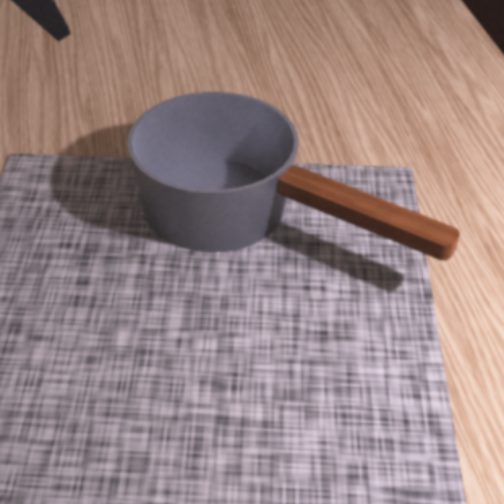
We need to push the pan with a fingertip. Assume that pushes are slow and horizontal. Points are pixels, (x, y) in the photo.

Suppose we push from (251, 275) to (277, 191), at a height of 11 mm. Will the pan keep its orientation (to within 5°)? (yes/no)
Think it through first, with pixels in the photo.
In the photo, it goes mostly up.
The center of mass is at (223, 182). Projected to the push's height, it's at (223, 197).
The push's line passes right of the center of mass.
Pushing up, right of the center of mass, turns it counterclockwise.
Answer: no
